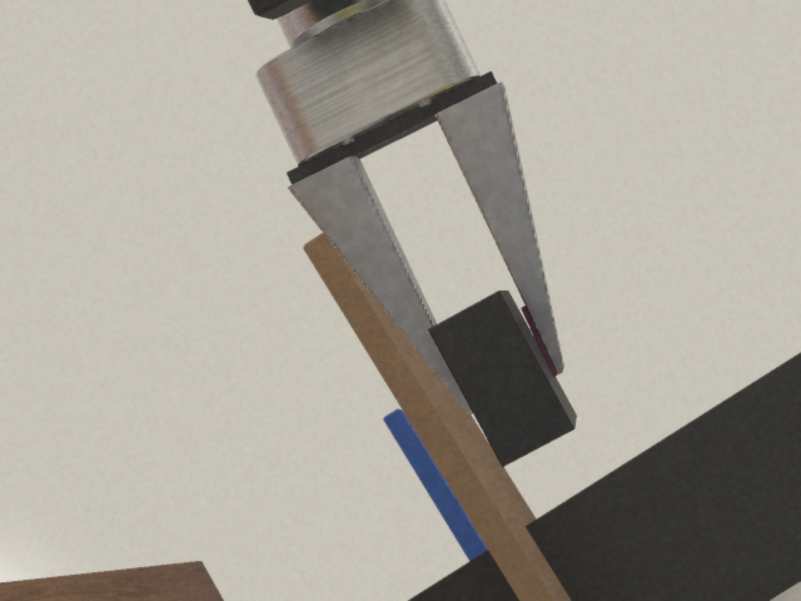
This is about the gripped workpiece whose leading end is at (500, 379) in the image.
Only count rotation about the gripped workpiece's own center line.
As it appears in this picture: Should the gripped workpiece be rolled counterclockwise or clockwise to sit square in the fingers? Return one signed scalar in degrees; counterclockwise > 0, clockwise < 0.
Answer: -3
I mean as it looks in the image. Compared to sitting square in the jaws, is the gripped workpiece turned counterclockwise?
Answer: Yes
